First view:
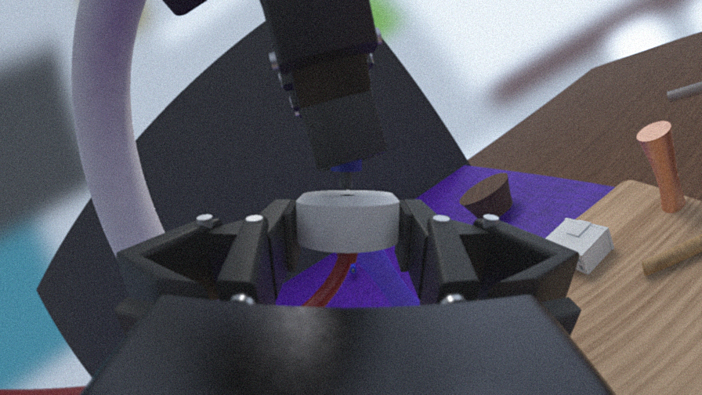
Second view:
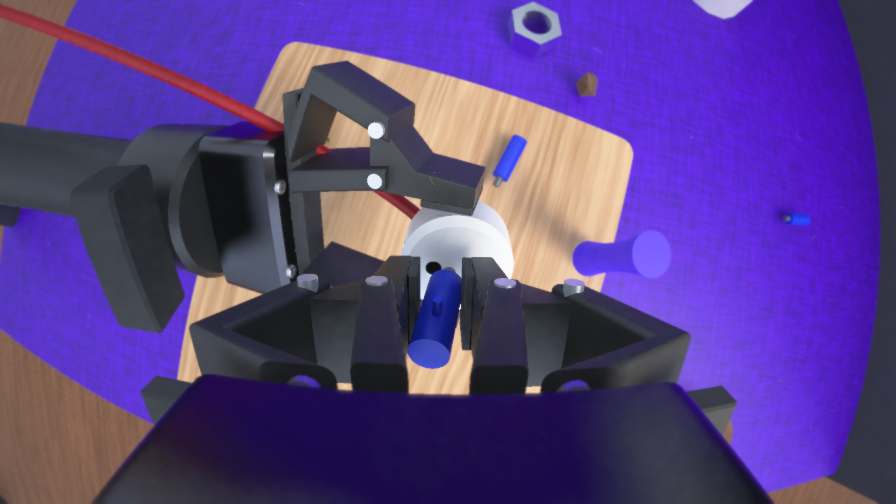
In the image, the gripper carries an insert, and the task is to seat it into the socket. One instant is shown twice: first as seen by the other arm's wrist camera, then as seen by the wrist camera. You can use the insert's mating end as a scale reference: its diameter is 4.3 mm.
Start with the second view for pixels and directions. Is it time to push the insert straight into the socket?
No. Tilt the insert's rear end 6 degrees right, pivoting on its tip. Move the insert 4.8 mm left. Then slide it straight in.
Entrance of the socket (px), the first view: (347,195)
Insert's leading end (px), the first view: (346,187)
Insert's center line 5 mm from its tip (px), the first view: (346,172)
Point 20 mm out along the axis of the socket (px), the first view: (347,132)
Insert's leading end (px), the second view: (449,272)
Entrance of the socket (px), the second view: (433,268)
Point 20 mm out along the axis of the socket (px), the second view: (428,311)
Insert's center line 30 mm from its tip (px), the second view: (431,343)
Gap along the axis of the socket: 2.1 mm
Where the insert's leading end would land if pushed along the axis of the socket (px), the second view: (449,268)
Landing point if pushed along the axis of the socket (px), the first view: (346,193)
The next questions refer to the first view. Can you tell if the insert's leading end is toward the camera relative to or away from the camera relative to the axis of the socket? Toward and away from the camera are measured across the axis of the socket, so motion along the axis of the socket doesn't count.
Away
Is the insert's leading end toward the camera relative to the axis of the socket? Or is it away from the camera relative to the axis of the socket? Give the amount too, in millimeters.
Away, 4.8 mm
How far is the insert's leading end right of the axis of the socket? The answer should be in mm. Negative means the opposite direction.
-0.4
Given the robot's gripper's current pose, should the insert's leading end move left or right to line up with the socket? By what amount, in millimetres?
Right, 0.4 mm
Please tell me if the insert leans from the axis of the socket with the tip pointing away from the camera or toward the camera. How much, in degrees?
Away, 6 degrees
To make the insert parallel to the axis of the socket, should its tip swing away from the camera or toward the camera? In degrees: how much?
Toward, 6 degrees
